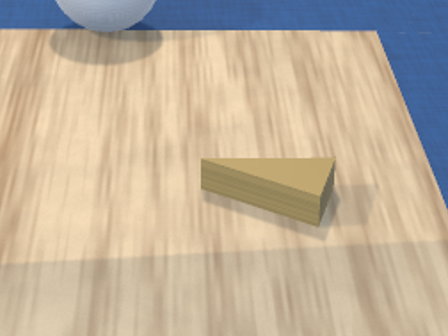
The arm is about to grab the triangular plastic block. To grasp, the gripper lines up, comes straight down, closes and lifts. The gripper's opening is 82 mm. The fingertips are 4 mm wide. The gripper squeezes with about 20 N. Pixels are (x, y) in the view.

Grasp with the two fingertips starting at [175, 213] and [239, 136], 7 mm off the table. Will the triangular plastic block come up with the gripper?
Yes.
